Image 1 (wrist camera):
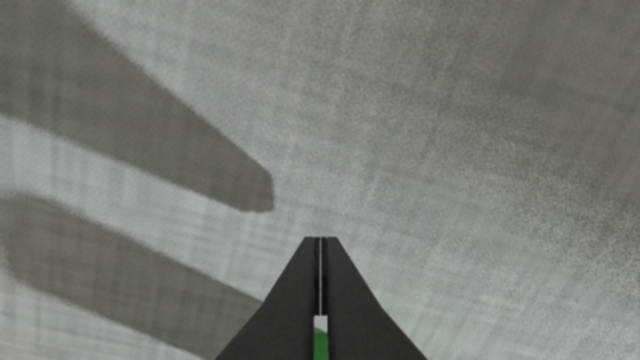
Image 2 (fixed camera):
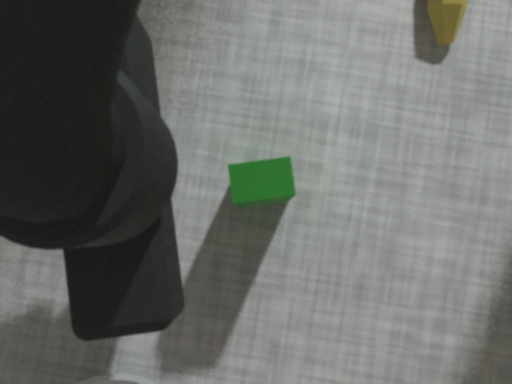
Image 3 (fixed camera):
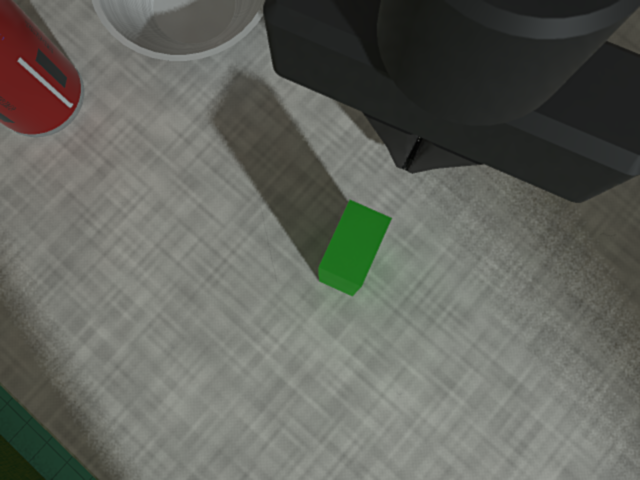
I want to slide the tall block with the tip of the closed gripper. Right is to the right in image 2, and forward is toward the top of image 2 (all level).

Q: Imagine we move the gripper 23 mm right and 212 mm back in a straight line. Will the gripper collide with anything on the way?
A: Yes
